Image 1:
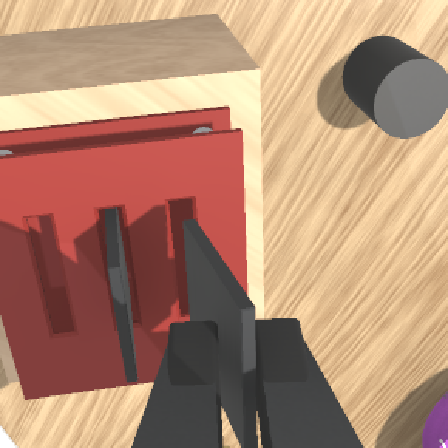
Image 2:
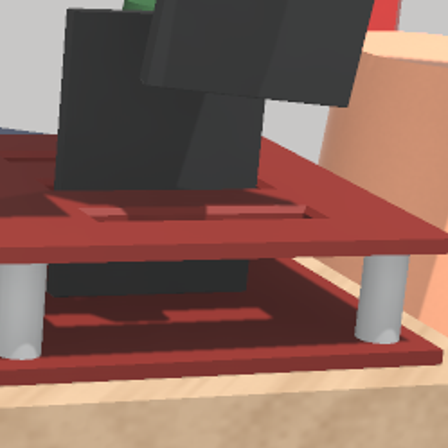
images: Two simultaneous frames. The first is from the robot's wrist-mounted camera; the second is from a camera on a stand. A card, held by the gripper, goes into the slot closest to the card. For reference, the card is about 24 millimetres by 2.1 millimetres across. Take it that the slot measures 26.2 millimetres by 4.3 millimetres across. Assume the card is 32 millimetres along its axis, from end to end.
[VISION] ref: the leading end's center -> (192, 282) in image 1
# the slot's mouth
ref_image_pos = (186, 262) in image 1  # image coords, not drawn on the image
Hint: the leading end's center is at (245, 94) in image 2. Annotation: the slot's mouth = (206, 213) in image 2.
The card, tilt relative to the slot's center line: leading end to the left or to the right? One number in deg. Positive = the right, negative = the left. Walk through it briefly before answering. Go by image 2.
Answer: Leading end at (245, 94)
10 mm back along its center line: (266, 4)
If it were straight, that would be at (254, 1)
The difference has a component of 11.9 px to the right
At about 9.5 px/mm, that's 11.9 / 9.5 = 1.3 mm
Its back end leans asin(1.3 / 10) = 7° that way, so its leading end points to the left
Final answer: -7
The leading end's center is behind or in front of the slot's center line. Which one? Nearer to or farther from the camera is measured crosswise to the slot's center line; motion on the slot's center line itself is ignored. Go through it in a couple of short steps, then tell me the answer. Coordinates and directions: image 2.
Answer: Image 2: leading end at (245, 94), slot at (206, 213)
Image 1: leading end at (192, 282), slot at (186, 262)
Let g be the gap along the axis, d the offset away from image 2's camera, and s the offset to the right in image 2
s ≈ 3.0 mm
In image 2 it looks 13.0 mm out along the axis: 0.97 g + 0.24 d = 13.0
In image 1 it looks 0.3 mm across the axis (right is positive): -0.83 d + 0.55 s = 0.3
Solving: g = 13.0 mm, d = 1.6 mm
Final answer: Behind
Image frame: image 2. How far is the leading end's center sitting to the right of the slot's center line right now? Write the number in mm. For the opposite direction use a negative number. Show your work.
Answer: Leading end at (245, 94), slot at (206, 213)
Gap along the axis ≈ 13.0 mm
Pushed straight in, it lands at (233, 212)
Its miss has a component of 27.5 px to the right
Scale that way ≈ 9.23 px/mm
Offset = 27.5 / 9.23 = 3.0 mm
Final answer: 3.0
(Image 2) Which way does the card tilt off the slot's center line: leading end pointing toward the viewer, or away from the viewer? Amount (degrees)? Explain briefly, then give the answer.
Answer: Leading end at (245, 94)
10 mm back along its center line: (266, 4)
If it were straight, that would be at (254, 1)
The difference has a component of 1.1 px toward the viewer
At about 1.45 px/mm, that's 1.1 / 1.45 = 0.8 mm
Its back end leans asin(0.8 / 10) = 5° that way, so its leading end points away from the viewer
Final answer: 5° away
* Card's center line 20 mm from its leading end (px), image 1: (225, 340)
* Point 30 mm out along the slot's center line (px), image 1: (208, 357)
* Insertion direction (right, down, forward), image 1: [-0.14, -0.56, 0.82]
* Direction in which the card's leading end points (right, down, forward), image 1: [-0.25, -0.47, 0.85]
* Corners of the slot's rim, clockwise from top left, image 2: (85, 209), (304, 206), (322, 216), (101, 220)
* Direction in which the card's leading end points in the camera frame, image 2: [-0.24, 0.88, 0.41]
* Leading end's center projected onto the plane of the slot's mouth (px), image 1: (184, 247)
